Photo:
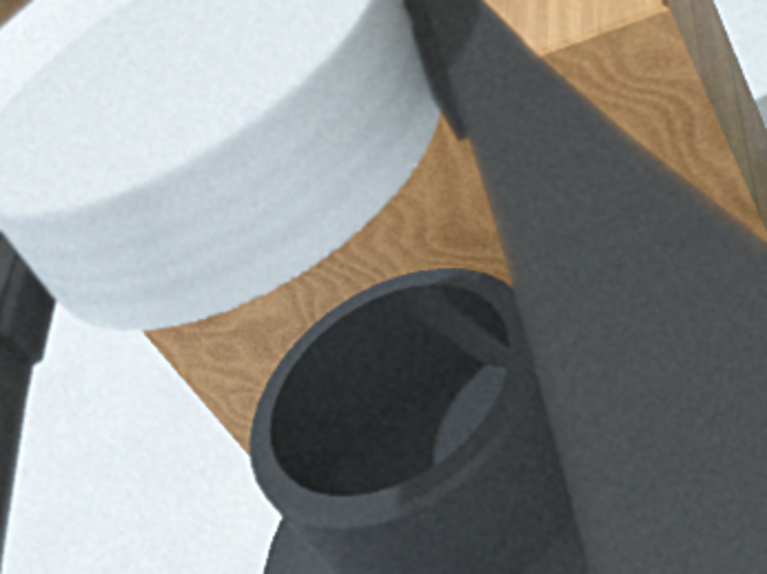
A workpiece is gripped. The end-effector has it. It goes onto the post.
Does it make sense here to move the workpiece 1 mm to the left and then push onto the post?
No. Tilt the workpiece's top 3 deg to the left, pivoting on its lower end. Then make that move, and push it straight on.
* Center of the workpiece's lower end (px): (239, 172)
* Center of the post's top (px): (384, 382)
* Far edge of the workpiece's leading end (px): (189, 104)
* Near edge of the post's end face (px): (451, 476)
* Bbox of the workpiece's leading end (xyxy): [54, 42, 441, 333]
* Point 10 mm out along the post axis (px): (337, 318)
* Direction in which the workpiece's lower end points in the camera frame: [0.46, 0.75, 0.48]
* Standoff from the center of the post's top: 29 mm
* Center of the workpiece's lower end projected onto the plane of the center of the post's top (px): (387, 377)
